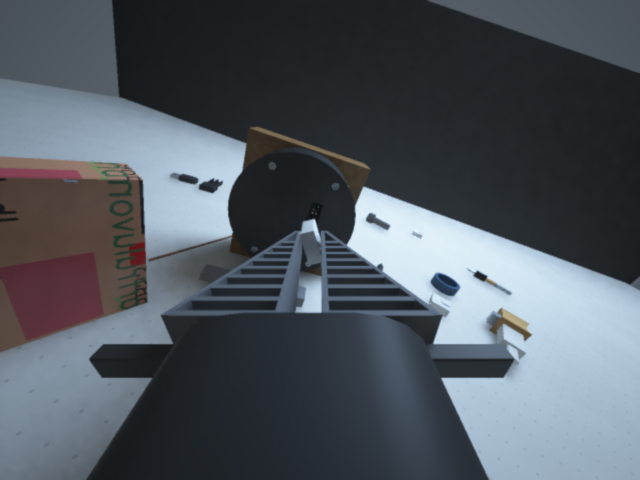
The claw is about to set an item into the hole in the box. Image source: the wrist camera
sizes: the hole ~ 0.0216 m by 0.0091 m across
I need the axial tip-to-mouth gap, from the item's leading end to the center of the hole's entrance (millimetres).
26.1 mm
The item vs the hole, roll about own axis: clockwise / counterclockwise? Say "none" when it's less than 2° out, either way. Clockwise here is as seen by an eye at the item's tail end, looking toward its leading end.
Counterclockwise
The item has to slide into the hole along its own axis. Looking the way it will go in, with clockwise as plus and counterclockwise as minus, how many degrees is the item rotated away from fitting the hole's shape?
-31°
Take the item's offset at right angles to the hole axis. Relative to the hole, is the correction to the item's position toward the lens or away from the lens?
Toward the lens
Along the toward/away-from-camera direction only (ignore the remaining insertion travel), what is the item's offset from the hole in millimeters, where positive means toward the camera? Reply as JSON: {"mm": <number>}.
{"mm": -3.1}
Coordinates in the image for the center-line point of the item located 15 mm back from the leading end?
(311, 244)
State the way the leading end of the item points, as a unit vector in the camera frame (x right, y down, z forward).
[0.00, -0.46, 0.89]
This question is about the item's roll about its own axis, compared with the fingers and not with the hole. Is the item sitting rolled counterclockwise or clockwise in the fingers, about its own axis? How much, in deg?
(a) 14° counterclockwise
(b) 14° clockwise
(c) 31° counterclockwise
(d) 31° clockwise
a
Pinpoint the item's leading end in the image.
(312, 234)
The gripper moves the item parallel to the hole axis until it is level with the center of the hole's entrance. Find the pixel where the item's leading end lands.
(313, 219)
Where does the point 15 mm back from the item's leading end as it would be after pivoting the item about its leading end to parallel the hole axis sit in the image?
(311, 244)
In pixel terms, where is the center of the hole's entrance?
(313, 215)
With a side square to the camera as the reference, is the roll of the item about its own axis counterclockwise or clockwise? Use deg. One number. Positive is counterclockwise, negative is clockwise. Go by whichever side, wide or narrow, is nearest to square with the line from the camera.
+18
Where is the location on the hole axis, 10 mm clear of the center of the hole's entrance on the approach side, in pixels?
(313, 220)
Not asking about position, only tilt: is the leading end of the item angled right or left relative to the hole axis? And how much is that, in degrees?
0°
